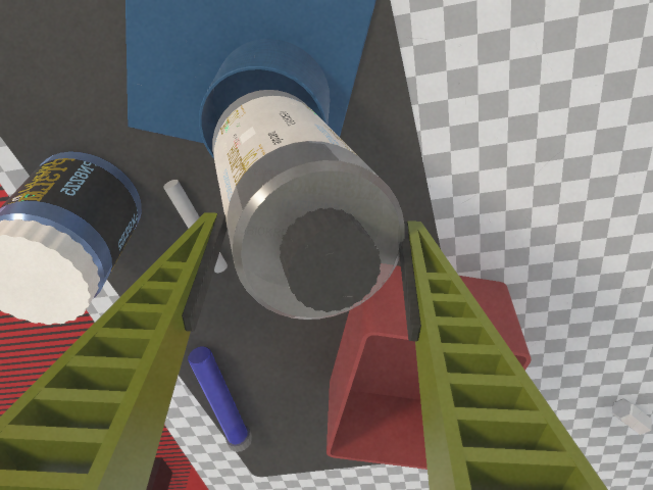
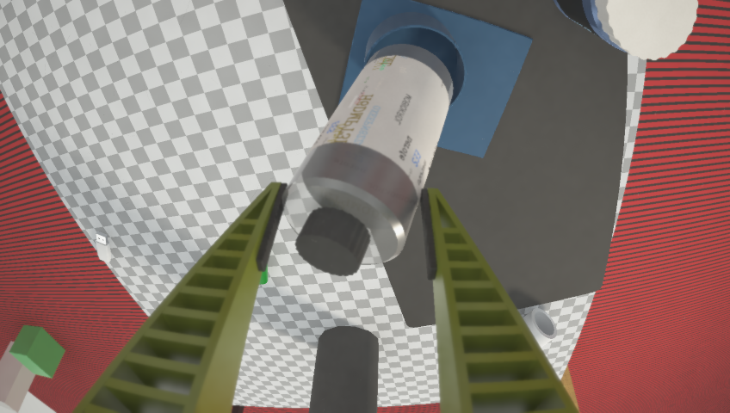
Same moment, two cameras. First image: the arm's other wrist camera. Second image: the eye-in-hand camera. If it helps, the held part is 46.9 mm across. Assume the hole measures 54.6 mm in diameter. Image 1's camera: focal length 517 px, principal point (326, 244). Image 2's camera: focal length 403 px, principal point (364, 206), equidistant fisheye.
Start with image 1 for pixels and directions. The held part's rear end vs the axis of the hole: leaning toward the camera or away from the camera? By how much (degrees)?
16.4° toward
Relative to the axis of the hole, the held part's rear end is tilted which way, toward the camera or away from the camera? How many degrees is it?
16.4° toward
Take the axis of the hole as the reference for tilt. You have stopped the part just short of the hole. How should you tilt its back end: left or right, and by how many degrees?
Left, 11.9°
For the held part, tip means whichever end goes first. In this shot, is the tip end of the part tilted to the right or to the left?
It's tilted to the left.
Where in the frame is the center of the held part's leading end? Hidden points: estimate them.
(268, 145)
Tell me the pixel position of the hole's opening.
(262, 130)
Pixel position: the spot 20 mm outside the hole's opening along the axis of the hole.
(256, 152)
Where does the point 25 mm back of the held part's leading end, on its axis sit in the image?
(278, 163)
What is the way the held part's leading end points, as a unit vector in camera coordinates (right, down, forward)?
[-0.24, -0.44, 0.86]
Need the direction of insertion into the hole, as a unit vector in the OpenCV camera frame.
[0.04, -0.63, 0.78]
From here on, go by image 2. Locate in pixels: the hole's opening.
(415, 75)
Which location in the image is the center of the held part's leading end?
(408, 82)
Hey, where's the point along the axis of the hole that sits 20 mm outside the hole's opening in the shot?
(417, 88)
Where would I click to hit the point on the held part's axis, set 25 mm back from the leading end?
(395, 109)
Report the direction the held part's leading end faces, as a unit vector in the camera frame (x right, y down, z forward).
[0.32, -0.73, 0.60]
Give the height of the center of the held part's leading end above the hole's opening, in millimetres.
12.9
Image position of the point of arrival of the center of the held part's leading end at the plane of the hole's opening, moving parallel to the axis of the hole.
(407, 74)
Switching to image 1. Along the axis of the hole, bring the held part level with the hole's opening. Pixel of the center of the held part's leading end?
(272, 131)
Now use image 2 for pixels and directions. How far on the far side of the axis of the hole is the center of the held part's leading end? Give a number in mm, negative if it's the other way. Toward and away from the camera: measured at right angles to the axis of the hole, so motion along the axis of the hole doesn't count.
-1.4
